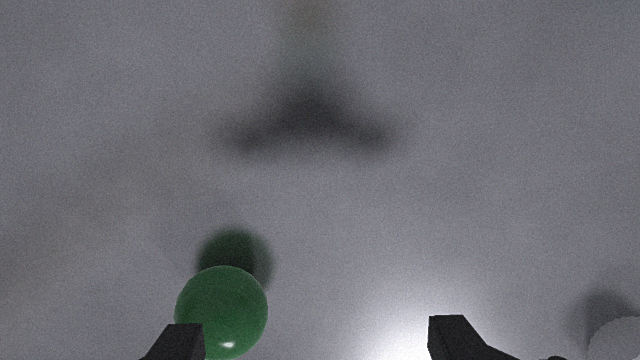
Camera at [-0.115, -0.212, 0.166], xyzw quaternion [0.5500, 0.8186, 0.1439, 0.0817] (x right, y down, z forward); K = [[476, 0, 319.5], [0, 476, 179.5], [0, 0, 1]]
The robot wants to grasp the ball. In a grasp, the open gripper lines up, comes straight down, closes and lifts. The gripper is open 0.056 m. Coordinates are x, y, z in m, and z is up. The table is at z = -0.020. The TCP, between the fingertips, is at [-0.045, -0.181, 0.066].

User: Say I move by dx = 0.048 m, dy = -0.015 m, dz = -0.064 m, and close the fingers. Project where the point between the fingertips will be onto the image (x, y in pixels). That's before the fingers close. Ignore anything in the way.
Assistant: [234, 315]

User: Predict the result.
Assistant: It's held firmly, and lifts cleanly.

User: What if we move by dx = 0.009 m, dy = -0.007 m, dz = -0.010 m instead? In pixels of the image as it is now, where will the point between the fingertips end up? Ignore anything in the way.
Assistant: [280, 329]

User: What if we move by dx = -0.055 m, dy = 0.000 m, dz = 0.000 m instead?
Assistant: [412, 138]

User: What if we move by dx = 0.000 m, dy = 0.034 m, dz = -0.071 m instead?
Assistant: [390, 248]

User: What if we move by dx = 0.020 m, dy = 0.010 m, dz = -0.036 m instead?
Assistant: [320, 324]
